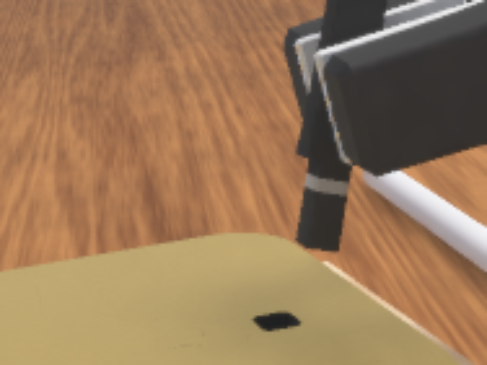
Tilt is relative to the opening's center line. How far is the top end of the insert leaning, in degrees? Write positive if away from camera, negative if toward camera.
+9.2°
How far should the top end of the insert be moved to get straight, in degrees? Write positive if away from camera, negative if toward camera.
-9.2°
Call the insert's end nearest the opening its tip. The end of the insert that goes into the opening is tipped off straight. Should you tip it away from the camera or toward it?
away
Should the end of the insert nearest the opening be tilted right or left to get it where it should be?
right
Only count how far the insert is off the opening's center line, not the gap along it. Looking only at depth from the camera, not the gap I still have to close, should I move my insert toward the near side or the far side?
Toward the near side.
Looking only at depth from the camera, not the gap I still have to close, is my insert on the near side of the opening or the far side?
It's on the far side.
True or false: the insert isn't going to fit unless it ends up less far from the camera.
True
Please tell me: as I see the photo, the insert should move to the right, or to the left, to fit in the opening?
To the left
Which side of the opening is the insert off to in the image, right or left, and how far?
Right, 5.2 mm
